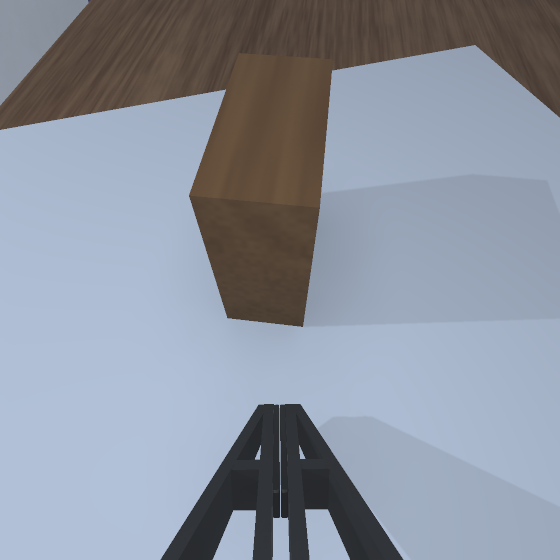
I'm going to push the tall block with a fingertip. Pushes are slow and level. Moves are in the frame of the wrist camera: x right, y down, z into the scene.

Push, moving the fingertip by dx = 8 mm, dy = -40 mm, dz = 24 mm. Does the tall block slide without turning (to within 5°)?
No
